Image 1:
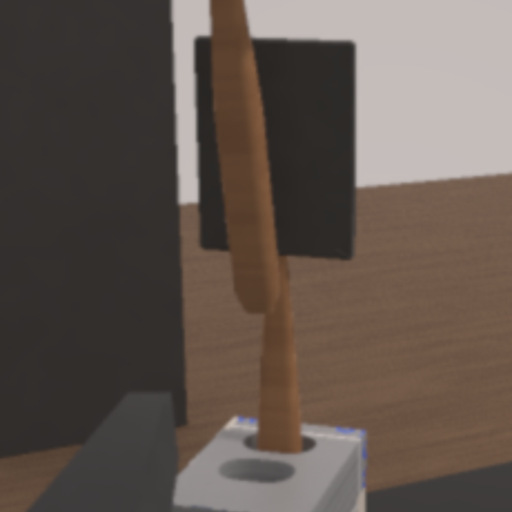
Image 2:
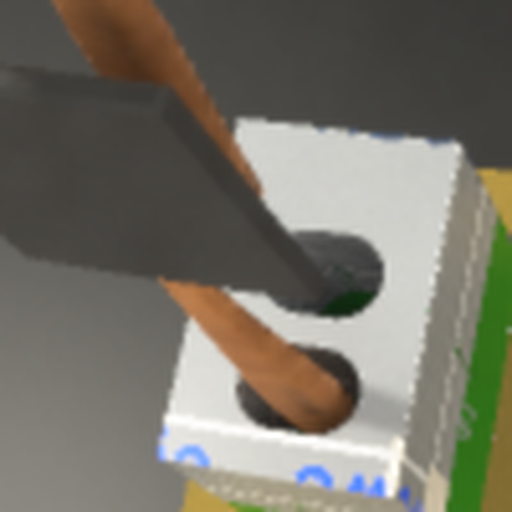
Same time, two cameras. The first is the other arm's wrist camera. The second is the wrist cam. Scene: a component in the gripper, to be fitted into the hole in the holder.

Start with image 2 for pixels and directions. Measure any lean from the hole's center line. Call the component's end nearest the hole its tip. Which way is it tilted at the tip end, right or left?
left
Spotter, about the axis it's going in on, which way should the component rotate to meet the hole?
Counterclockwise
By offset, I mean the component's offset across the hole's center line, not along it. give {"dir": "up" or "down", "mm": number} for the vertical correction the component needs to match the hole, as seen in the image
{"dir": "up", "mm": 3.4}
